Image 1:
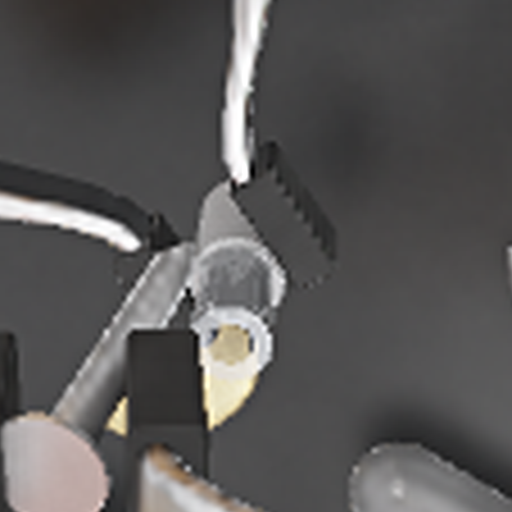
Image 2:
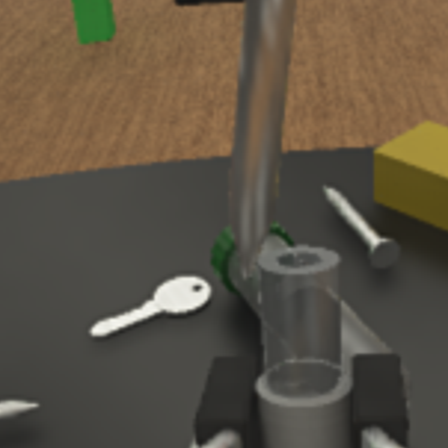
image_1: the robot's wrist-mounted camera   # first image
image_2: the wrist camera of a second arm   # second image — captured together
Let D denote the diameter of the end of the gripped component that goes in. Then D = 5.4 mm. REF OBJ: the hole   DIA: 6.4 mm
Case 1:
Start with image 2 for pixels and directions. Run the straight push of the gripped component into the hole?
No. Tilt the gripped component's rear end 7° left and 6° away from the camera, pivoting on its tip. Shift the gripped component 7 mm right and 16 mm away from the camera. Then push it straight in.
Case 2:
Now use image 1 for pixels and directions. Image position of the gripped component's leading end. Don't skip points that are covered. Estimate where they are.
(188, 244)
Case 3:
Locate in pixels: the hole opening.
(230, 344)
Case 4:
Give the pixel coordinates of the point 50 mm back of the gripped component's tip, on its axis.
(54, 460)
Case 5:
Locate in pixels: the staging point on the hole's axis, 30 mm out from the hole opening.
(216, 470)
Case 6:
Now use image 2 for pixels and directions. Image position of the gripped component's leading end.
(246, 277)
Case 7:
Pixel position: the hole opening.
(298, 259)
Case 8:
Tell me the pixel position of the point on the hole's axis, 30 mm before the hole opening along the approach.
(291, 45)
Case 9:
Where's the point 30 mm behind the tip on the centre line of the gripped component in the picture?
(268, 24)
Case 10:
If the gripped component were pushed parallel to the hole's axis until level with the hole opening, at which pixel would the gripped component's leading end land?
(249, 307)
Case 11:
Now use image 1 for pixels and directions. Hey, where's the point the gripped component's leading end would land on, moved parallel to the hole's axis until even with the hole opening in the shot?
(190, 232)
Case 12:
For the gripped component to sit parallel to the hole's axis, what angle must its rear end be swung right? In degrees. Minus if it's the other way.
10
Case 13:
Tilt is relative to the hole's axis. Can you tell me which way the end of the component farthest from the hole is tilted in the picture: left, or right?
Left
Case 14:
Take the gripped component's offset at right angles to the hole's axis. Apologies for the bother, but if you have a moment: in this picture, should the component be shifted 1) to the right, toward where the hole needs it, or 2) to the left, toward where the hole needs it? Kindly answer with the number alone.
1
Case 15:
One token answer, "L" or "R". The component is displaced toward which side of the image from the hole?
L
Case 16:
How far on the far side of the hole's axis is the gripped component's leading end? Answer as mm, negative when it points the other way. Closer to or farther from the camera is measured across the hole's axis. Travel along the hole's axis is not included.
-16
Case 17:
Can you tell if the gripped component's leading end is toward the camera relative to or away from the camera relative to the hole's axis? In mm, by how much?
toward, 16 mm
